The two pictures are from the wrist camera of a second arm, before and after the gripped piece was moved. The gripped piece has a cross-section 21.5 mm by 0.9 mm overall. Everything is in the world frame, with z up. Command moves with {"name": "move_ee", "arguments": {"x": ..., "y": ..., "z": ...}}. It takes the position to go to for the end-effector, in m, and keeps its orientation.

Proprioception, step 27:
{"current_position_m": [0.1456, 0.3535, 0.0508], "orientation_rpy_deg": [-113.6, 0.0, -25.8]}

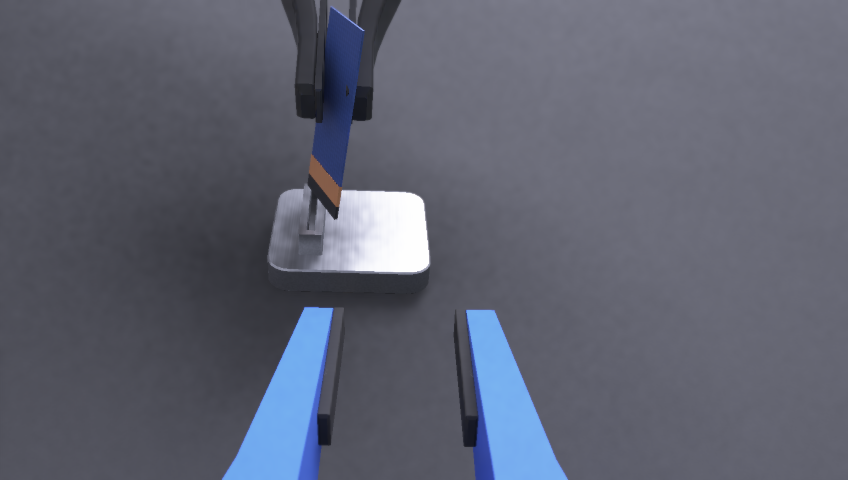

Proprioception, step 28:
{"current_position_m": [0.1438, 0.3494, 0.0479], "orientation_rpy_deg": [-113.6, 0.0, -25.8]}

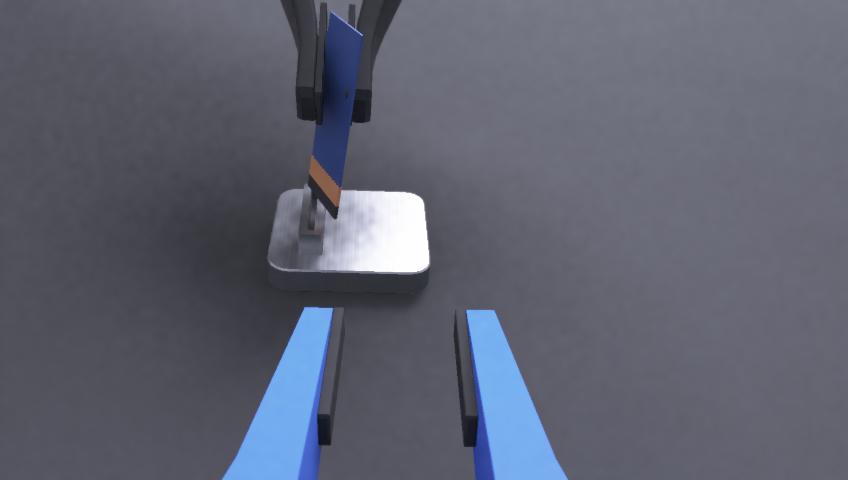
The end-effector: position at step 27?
[0.1456, 0.3535, 0.0508]
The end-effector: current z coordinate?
0.0479
